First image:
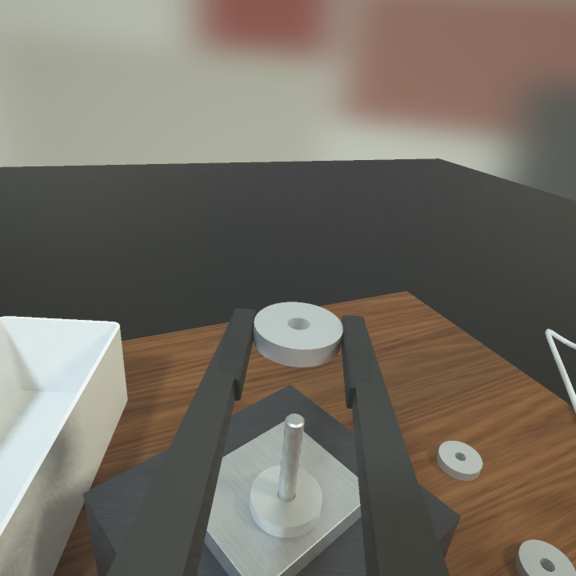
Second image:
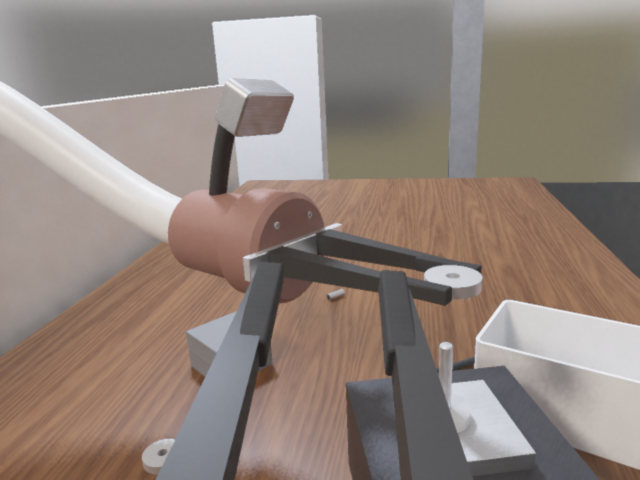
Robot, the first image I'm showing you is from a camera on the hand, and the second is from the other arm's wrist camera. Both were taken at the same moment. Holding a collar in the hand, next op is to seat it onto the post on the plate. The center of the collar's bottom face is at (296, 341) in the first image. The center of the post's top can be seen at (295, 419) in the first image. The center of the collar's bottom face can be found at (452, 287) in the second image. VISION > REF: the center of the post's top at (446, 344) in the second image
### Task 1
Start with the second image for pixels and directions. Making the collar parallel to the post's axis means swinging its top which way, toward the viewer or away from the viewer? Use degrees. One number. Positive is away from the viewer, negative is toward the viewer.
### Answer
0.1
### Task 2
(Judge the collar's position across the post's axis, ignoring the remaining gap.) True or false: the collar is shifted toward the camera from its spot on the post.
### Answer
False
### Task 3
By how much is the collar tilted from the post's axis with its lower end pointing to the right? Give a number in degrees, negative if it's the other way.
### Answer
0.0
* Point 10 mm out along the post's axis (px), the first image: (297, 399)
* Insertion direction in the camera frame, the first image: [-0.08, 0.89, 0.46]
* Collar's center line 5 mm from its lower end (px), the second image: (452, 279)
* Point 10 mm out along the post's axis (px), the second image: (447, 329)
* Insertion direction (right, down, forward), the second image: [0.05, 0.95, 0.32]
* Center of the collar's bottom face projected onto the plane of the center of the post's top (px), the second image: (450, 343)
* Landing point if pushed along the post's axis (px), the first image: (288, 416)
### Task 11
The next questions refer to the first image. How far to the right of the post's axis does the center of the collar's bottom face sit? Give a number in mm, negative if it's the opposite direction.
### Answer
-2.6
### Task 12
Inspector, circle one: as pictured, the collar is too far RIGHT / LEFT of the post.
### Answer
Left
